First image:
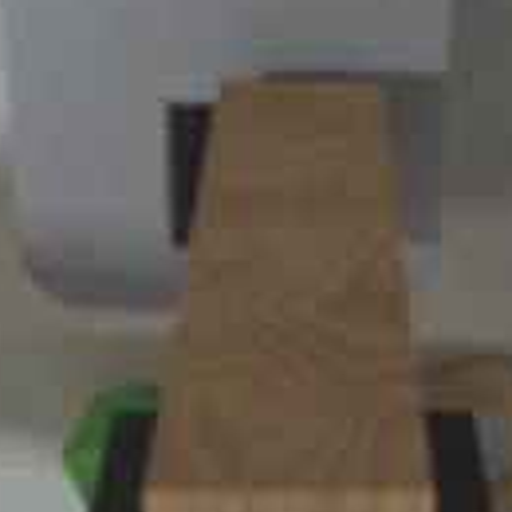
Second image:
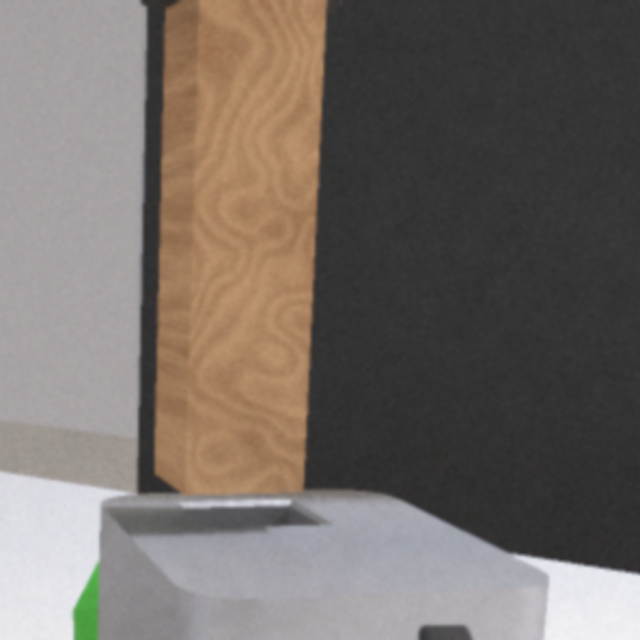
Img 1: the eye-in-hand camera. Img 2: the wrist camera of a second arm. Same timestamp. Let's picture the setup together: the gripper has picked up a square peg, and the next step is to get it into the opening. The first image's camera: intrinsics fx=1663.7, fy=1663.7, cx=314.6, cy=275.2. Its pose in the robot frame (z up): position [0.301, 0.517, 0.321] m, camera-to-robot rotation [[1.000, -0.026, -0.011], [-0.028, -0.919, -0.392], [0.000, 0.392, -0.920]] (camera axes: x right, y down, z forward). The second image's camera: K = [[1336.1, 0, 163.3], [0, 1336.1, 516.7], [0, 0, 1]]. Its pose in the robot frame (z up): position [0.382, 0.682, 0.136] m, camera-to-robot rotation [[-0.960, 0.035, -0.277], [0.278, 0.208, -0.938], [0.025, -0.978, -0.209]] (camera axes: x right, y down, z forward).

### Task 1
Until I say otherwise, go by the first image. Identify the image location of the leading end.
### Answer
[300, 157]
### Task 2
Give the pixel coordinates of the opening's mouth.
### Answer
[248, 180]
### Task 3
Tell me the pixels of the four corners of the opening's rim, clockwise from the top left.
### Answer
[171, 105], [327, 108], [324, 253], [173, 250]
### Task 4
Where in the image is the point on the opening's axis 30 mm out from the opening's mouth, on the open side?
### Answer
[240, 255]
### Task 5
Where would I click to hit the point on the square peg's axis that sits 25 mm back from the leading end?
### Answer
[299, 218]
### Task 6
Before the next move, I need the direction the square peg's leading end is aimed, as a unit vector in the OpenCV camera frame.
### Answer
[0.00, -0.39, 0.92]
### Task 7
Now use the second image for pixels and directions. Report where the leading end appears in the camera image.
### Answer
[226, 482]
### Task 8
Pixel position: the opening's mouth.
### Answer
[253, 513]
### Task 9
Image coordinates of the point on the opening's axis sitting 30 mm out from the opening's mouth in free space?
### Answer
[259, 366]
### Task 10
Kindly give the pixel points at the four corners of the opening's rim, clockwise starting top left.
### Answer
[183, 502], [289, 500], [327, 523], [213, 527]
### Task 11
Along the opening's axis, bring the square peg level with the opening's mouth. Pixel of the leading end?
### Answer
[225, 520]
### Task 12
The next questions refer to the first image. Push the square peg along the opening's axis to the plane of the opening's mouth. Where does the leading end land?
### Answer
[300, 140]
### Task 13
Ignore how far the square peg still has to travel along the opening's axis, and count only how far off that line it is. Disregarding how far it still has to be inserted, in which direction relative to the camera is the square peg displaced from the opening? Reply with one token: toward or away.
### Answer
toward
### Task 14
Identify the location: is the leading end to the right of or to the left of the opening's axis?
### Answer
Right
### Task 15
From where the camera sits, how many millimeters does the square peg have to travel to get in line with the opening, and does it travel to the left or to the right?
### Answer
7.5 mm, to the left
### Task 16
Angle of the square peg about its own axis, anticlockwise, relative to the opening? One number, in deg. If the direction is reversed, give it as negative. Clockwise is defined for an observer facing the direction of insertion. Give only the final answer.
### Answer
1
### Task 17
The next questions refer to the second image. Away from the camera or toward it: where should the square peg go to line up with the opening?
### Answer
Away from it
